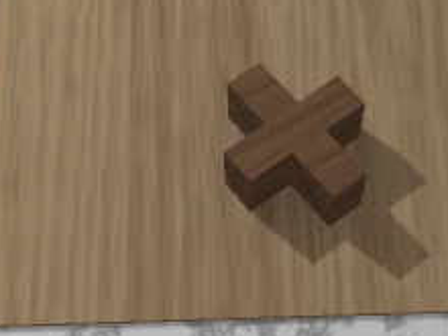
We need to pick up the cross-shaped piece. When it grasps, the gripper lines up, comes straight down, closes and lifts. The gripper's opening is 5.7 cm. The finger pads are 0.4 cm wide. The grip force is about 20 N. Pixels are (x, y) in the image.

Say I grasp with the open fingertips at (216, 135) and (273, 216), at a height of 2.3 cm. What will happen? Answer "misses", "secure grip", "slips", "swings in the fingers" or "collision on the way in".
secure grip
